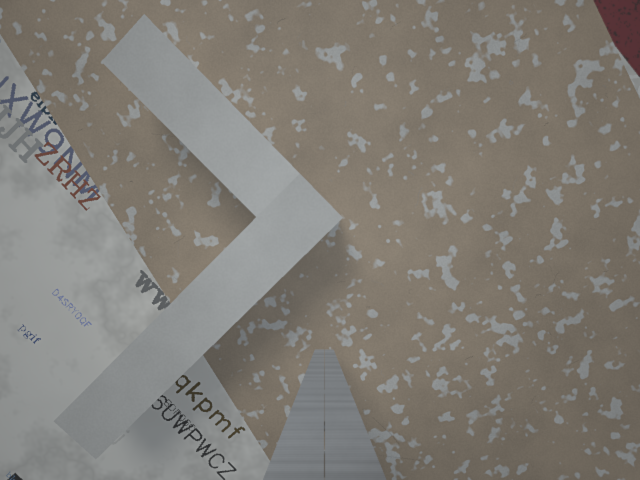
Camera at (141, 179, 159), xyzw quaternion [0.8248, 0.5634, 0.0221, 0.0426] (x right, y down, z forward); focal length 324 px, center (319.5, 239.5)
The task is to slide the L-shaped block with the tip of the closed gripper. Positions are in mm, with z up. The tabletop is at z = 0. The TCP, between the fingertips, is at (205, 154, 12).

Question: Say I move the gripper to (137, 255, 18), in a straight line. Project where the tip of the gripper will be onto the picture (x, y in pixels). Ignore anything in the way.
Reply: (488, 134)

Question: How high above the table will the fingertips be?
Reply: 18 mm

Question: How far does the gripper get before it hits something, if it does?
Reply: All the way

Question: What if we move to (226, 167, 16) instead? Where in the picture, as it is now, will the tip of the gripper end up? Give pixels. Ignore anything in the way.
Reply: (368, 390)

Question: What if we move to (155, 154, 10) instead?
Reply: (285, 257)

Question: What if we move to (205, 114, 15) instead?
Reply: (245, 387)

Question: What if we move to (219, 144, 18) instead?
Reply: (314, 396)
